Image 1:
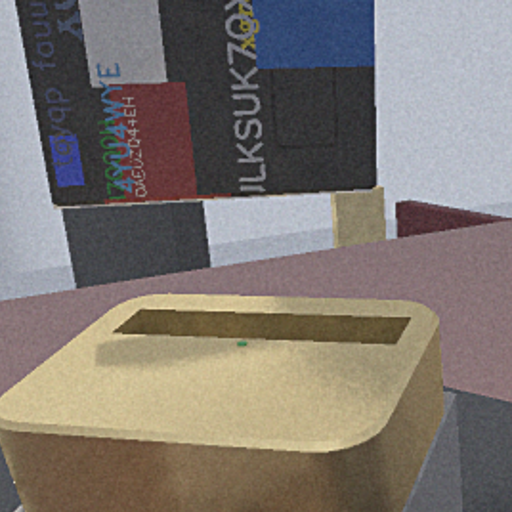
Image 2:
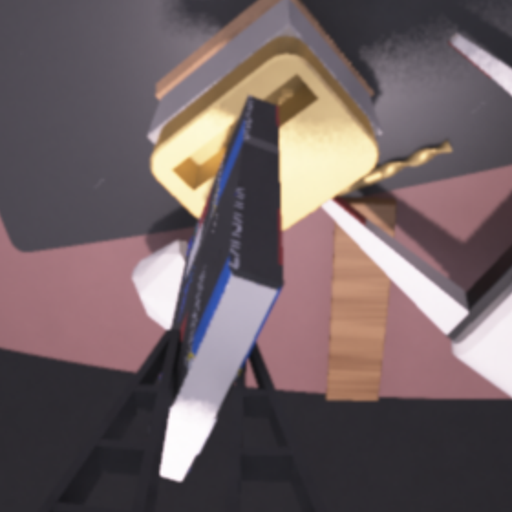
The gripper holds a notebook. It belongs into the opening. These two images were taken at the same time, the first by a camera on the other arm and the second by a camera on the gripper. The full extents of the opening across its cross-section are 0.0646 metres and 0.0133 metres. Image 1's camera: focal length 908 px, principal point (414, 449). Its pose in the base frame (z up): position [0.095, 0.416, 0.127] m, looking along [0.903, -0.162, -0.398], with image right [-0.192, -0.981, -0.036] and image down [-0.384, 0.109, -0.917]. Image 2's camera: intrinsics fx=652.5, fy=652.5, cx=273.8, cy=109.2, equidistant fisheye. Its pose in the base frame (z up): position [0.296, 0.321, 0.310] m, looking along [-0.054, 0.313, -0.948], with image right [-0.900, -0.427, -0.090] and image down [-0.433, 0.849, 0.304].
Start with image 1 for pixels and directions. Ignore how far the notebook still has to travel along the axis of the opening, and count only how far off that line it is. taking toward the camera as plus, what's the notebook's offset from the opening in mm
-1.9 mm
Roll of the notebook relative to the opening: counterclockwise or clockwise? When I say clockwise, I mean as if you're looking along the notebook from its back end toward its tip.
counterclockwise
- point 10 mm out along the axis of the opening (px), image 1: (251, 281)
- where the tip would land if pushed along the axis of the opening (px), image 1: (243, 324)
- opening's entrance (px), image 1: (259, 325)
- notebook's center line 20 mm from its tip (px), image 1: (209, 87)
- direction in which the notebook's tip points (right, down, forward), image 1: [0.00, 0.88, 0.47]
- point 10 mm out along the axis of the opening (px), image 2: (241, 147)
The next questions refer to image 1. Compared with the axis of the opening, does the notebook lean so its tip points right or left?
left
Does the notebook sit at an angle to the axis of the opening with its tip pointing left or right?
left
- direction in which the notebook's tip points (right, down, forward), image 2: [0.00, -0.32, 0.95]
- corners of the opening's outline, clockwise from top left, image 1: (110, 333), (140, 308), (411, 317), (396, 344)
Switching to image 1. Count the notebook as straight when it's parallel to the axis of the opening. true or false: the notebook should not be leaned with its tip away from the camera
false
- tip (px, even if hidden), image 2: (231, 177)
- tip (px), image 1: (219, 194)
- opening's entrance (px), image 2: (242, 135)
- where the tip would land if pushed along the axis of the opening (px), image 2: (235, 140)
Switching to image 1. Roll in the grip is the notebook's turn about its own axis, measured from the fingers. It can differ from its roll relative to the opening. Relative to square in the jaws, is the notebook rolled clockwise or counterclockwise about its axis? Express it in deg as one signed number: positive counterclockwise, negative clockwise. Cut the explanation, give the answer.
-21
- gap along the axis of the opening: 28.3 mm
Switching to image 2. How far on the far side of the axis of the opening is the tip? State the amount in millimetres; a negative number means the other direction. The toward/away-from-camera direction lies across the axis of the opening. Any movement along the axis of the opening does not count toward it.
+2.5
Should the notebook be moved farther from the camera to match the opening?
No
